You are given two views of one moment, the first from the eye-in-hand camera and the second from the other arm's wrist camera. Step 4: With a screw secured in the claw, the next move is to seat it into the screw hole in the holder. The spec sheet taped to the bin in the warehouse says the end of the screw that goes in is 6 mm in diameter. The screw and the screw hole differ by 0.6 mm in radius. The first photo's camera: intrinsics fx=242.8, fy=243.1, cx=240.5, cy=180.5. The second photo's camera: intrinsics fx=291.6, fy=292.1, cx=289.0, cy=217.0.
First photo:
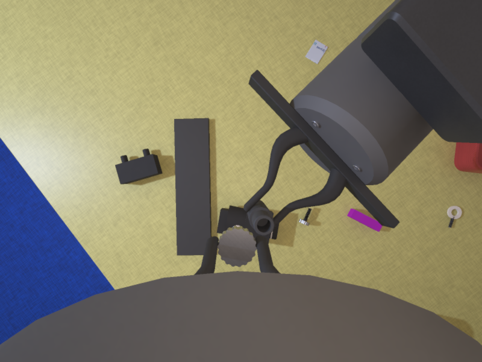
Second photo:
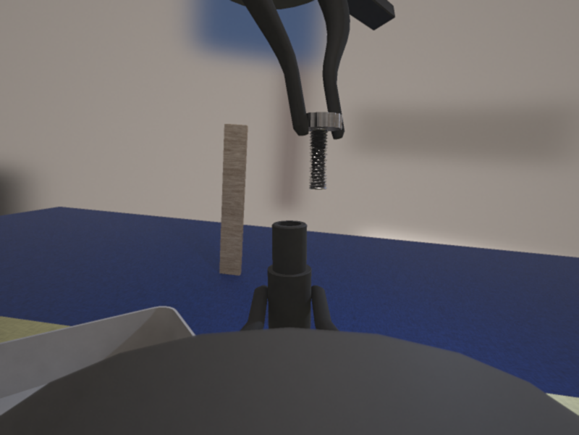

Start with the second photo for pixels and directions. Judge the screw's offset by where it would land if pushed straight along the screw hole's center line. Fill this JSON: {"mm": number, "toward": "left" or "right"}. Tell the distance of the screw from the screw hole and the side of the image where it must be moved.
{"mm": 9, "toward": "left"}
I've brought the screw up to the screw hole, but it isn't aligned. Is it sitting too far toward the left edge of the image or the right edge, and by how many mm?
The right edge, 9 mm
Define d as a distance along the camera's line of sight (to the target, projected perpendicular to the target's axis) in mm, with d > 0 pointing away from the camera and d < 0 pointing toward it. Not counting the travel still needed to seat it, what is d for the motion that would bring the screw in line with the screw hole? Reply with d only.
-10
